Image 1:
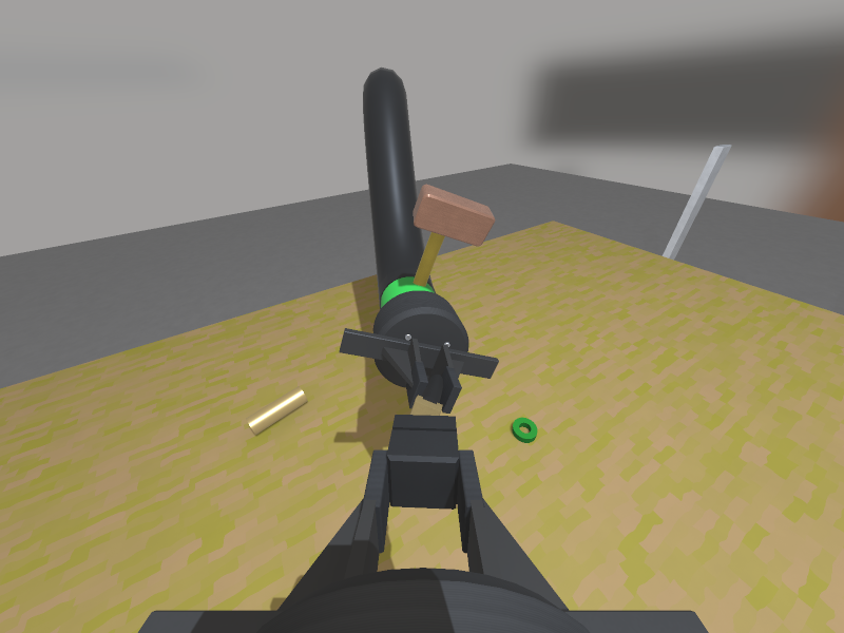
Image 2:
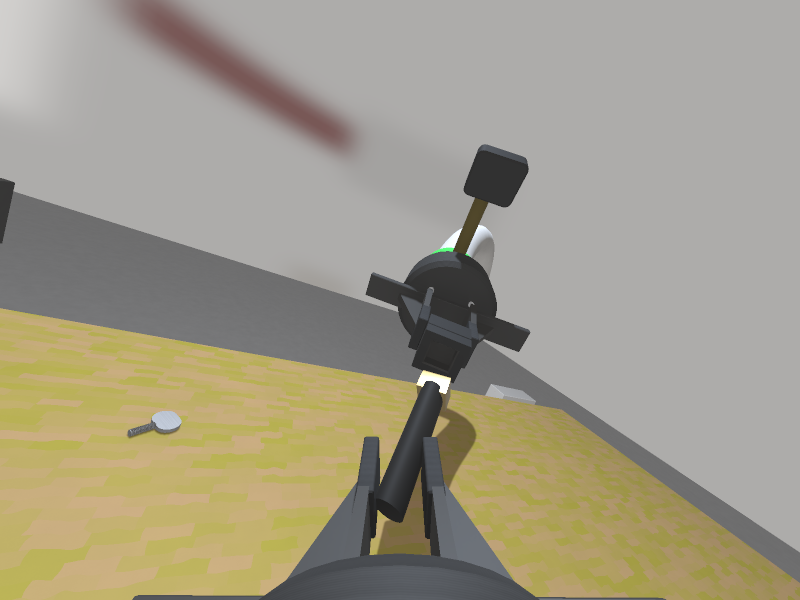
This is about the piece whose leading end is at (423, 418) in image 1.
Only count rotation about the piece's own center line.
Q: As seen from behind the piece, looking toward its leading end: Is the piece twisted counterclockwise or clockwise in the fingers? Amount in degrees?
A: Counterclockwise, 5.8°
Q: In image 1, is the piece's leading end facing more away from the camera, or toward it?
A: Toward
